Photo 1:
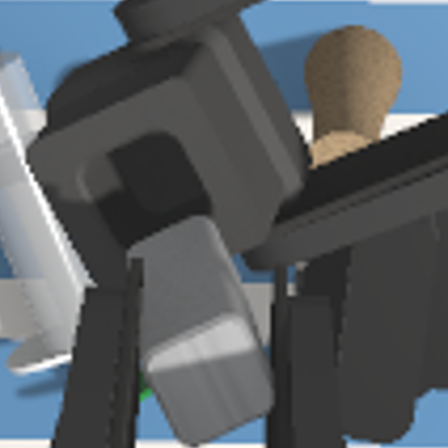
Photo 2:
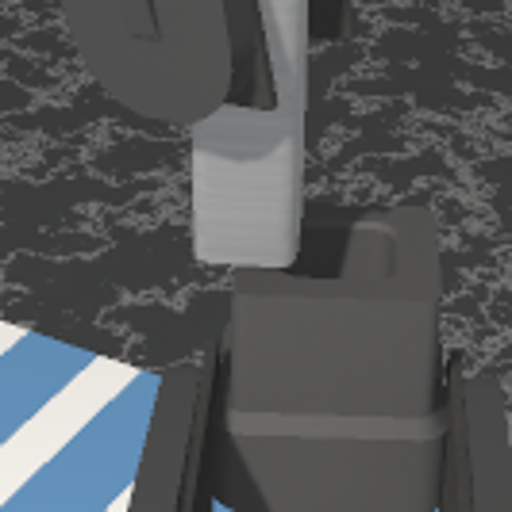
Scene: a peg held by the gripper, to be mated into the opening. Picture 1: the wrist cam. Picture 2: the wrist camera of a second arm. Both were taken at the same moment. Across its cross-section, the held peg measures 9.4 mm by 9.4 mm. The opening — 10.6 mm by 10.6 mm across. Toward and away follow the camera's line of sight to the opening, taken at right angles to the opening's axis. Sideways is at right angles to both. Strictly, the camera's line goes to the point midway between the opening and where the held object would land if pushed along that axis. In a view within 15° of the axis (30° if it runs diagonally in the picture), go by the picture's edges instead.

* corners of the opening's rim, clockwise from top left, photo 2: [283, 220], [393, 224], [396, 278], [279, 273]
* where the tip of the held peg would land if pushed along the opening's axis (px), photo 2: [248, 246]
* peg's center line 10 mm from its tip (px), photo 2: [249, 154]
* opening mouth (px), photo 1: [144, 194]
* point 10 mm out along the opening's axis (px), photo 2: [342, 152]
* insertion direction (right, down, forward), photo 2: [-0.06, 0.89, 0.45]
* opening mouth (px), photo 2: [338, 248]
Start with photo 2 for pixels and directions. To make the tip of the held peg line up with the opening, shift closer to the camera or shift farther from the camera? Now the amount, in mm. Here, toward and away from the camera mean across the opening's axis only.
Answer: 0.2 mm farther
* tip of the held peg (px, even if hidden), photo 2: [248, 233]
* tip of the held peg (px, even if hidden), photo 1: [184, 270]
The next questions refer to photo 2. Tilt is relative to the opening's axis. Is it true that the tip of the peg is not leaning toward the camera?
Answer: Yes
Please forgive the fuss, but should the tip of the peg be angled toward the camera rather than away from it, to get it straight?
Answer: Yes
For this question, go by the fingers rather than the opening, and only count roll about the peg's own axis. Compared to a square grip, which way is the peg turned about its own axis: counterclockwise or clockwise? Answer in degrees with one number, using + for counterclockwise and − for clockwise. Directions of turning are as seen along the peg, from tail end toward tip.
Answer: 28
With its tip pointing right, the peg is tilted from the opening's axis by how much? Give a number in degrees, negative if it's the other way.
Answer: 0
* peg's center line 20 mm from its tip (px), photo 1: [197, 327]
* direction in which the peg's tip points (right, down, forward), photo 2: [-0.06, 0.73, 0.69]
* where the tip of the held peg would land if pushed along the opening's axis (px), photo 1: [186, 264]
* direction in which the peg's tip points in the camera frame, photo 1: [-0.11, -0.20, 0.97]
